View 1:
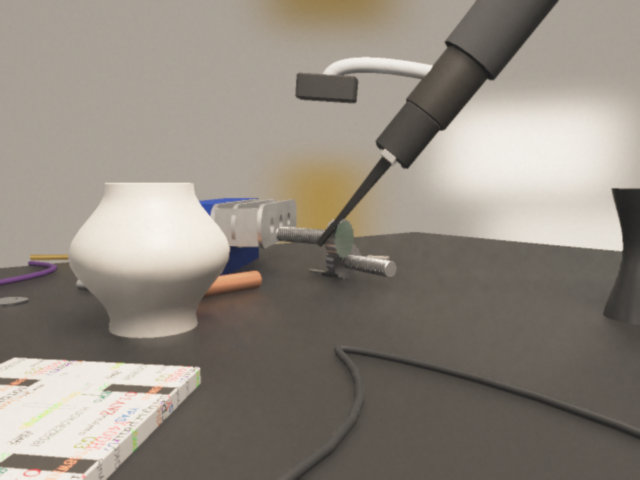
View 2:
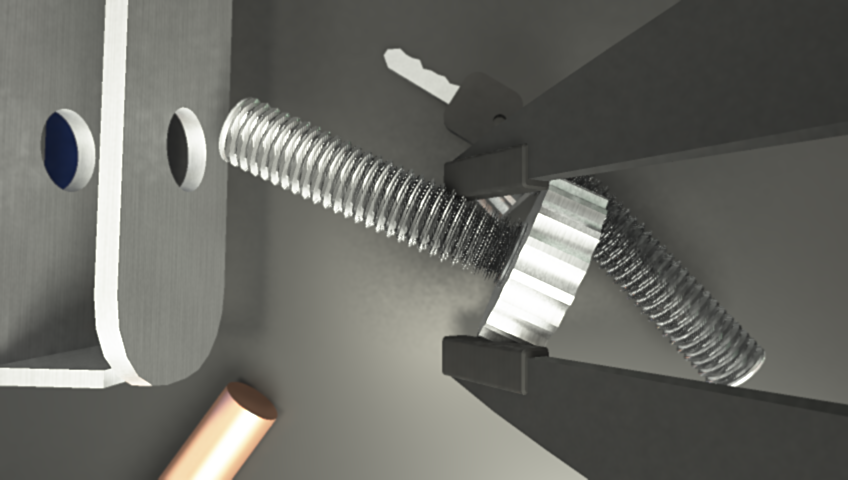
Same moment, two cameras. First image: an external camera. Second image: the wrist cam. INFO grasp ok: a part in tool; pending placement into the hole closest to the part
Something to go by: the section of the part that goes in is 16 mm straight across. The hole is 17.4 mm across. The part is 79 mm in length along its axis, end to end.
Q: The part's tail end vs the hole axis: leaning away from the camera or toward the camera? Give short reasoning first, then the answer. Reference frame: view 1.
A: If it were straight, the part would be seen about 78° from end-on
It's seen about 54° from end-on
Its tail end leans 78 - 54 = 24° toward the camera, so its tip points away from the camera
So: Toward
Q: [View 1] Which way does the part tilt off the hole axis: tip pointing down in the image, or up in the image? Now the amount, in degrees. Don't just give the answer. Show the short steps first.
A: Tip at (279, 233)
50 mm back along its center line: (319, 237)
If it were straight, that would be at (326, 234)
The difference has a component of 2.2 px down in the image
At about 0.97 px/mm, that's 2.2 / 0.97 = 2.3 mm
Its tail end leans asin(2.3 / 50) = 3° that way, so its tip points up in the image
So: Up, 3°
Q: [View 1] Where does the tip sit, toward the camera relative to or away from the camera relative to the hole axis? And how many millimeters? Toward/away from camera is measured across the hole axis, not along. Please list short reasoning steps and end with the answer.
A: View 1: tip at (279, 233), hole at (272, 225)
View 2: tip at (238, 129), hole at (187, 150)
Let g be the gap along the axis, d the offset away from view 1's camera, and s the offset downward in view 1
s ≈ 8.9 mm
In view 1 it looks 8.4 mm out along the axis: 0.98 g + 0.22 d = 8.4
In view 2 it looks -4.6 mm across the axis (down is positive): -0.96 d + 0.29 s = -4.6
Solving: g = 6.9 mm, d = 7.5 mm
So: Away, 7.5 mm
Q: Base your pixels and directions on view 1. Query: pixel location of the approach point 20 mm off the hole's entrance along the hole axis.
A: (290, 225)
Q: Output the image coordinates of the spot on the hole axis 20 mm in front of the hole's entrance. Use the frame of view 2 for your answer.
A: (281, 149)
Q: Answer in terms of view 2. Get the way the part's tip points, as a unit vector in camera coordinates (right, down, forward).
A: [-0.90, -0.42, 0.09]
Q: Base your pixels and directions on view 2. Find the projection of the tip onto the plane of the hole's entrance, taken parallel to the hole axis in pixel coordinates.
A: (208, 129)
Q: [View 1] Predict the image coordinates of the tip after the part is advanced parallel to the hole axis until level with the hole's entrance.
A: (273, 233)
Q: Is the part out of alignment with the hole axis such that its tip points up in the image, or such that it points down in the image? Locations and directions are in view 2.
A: Up
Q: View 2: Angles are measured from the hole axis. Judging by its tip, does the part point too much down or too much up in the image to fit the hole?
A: up
